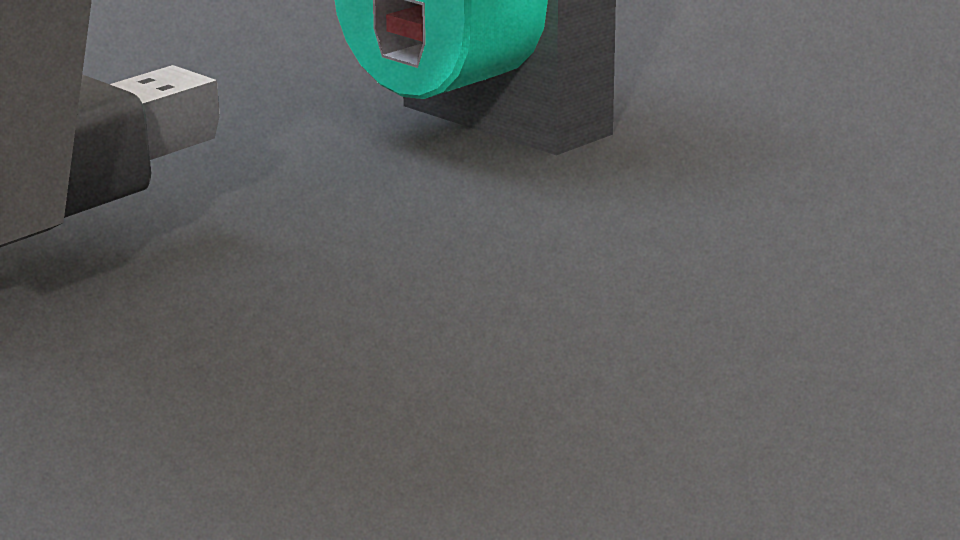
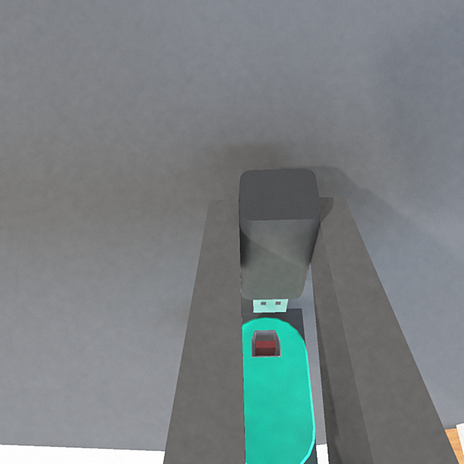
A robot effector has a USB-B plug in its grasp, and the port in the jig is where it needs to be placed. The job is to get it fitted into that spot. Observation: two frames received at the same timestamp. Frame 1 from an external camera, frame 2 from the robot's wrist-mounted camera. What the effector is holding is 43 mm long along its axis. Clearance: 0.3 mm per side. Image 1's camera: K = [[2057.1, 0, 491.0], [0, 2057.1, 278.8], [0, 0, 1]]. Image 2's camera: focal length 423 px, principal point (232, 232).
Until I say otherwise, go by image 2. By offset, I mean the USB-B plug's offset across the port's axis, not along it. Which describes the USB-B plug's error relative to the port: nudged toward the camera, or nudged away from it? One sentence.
It's nudged away from the camera.
